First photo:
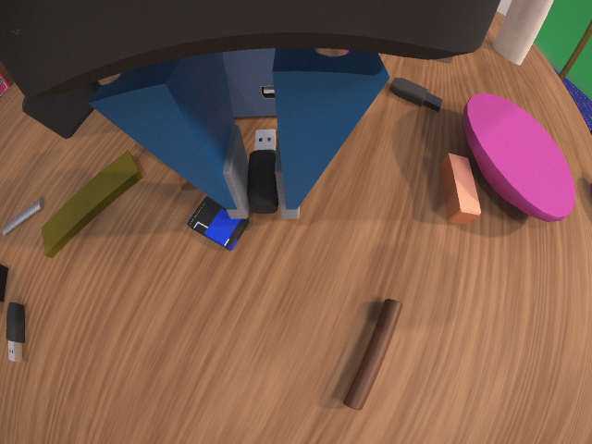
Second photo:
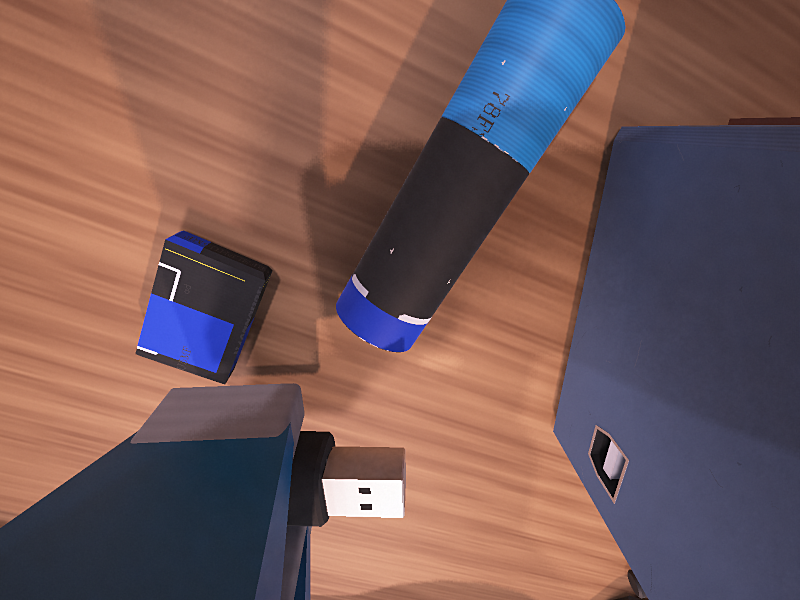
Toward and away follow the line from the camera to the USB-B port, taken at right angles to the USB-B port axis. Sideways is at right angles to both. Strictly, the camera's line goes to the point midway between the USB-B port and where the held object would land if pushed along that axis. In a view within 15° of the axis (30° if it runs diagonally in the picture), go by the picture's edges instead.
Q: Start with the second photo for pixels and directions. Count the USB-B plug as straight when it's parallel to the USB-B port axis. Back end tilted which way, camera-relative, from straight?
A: Away from the camera.

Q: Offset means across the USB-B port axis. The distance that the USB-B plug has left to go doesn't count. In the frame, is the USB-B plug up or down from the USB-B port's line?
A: It's down from the line in the frame.

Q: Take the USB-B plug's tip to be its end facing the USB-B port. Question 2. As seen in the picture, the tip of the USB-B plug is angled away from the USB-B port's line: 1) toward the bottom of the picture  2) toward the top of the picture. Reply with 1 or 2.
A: 1

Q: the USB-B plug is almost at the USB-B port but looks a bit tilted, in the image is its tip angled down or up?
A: its tip is angled down.

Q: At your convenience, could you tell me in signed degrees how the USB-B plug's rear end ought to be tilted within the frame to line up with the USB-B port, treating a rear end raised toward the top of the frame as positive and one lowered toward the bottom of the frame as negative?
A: -4°
